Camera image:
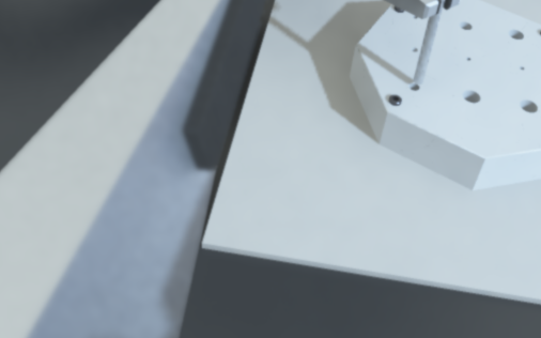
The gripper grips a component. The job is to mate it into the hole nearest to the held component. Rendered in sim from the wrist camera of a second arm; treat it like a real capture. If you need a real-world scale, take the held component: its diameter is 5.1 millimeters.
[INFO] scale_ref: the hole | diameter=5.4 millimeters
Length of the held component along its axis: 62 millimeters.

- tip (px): (418, 81)
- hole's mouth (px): (414, 86)
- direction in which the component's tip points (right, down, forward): [-0.12, 0.77, 0.63]
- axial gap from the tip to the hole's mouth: 3.6 mm
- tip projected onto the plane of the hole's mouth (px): (416, 86)
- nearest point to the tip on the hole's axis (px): (415, 81)
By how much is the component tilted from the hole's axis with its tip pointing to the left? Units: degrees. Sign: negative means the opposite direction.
-1
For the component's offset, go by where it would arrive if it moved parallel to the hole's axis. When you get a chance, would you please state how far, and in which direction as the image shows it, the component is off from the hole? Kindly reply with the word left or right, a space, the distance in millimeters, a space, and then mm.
right 1.2 mm
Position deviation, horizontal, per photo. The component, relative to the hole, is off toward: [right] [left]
Right
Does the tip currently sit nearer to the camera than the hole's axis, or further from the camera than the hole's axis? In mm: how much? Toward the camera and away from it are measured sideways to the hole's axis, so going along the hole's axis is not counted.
further, 0.8 mm
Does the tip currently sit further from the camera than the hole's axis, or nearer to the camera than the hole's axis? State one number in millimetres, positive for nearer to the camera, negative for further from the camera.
-0.8
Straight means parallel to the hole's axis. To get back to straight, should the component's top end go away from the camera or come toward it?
Away
